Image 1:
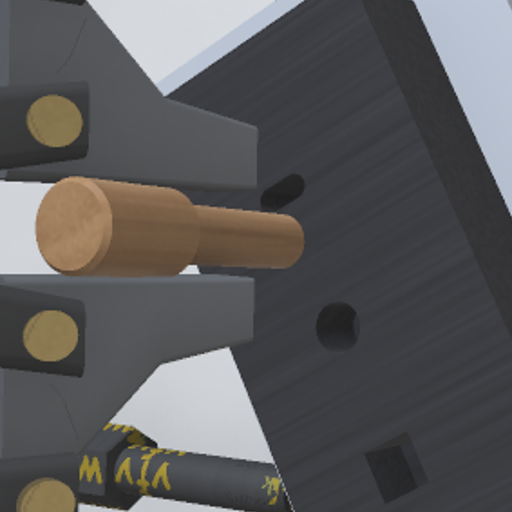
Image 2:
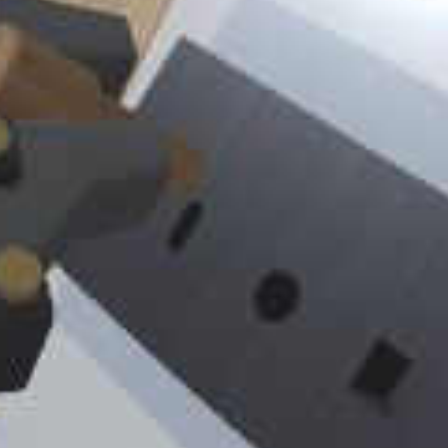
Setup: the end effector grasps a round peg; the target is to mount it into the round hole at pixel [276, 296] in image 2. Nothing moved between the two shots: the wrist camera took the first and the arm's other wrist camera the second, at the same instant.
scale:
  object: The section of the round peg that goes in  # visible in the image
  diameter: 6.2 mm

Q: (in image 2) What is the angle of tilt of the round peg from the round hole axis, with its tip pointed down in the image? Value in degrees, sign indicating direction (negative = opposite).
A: 0
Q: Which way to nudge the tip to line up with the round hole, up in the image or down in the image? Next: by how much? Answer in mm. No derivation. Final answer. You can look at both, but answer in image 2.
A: Down, 9.0 mm
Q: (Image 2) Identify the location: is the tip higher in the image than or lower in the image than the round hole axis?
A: Higher
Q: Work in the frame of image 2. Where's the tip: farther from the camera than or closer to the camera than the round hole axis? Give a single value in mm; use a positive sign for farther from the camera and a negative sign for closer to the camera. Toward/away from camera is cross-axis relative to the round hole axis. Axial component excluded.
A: 6.1
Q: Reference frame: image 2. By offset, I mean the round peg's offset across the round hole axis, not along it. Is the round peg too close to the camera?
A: No.
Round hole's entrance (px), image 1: [337, 327]
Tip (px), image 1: [281, 241]
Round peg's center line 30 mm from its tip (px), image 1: [80, 227]
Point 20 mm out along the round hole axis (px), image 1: [238, 331]
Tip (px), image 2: [185, 169]
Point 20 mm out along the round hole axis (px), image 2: [171, 251]
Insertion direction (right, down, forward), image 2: [0.44, 0.34, 0.83]
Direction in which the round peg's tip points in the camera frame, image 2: [0.44, 0.34, 0.83]
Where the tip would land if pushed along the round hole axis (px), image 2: [272, 214]
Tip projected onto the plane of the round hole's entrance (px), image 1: [364, 247]
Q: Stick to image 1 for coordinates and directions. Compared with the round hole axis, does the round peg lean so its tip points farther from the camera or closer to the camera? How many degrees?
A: 0 degrees
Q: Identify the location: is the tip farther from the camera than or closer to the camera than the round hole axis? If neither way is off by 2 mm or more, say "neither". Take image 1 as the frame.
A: Closer
